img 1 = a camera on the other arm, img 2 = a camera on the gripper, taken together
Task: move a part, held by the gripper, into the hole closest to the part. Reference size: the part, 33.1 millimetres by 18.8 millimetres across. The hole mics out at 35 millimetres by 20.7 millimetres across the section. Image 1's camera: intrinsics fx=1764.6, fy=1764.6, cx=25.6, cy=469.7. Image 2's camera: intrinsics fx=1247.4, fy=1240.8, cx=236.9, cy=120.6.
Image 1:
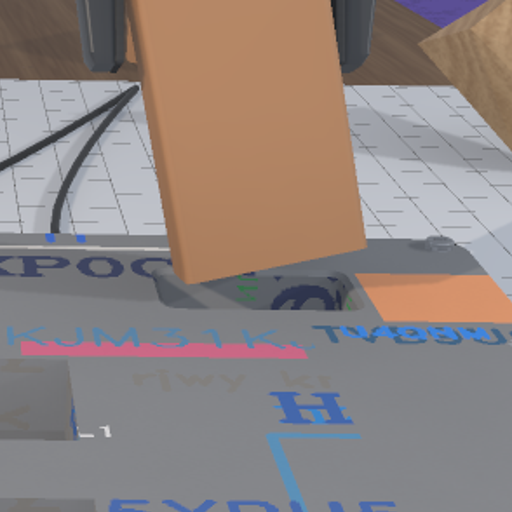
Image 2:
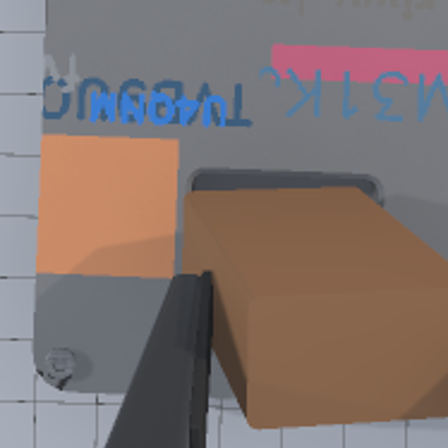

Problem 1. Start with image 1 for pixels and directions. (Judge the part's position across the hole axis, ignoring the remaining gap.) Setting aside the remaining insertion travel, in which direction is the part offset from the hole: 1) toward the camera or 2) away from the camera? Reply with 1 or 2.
2
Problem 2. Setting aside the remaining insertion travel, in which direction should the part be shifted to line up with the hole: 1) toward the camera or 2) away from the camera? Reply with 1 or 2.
1
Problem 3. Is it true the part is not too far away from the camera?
No
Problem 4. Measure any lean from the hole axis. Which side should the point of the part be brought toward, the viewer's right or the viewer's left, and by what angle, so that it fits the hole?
The viewer's left, 14.1°
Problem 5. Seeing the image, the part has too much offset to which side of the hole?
The right
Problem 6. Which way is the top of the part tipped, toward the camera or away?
away
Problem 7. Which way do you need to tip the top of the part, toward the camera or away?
toward
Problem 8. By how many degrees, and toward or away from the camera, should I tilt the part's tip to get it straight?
8.5 degrees, away from the camera.
